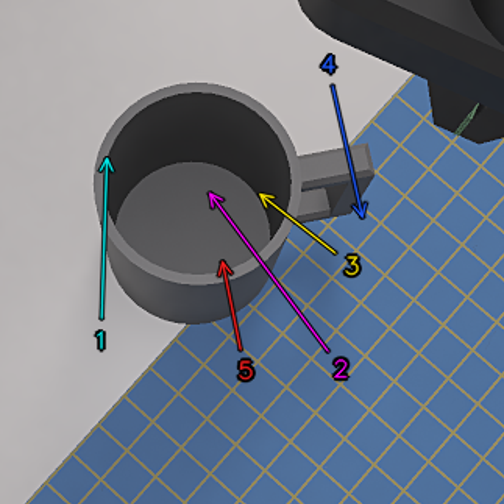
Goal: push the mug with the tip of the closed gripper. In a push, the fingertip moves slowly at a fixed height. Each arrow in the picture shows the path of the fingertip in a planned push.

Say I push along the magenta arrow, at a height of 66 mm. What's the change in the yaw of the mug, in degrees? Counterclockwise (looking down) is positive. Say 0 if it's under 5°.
0

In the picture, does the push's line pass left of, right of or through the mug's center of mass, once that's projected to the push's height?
Through it

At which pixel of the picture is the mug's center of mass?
(210, 213)

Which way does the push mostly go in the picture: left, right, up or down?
up

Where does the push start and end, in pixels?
From (328, 351) to (210, 193)
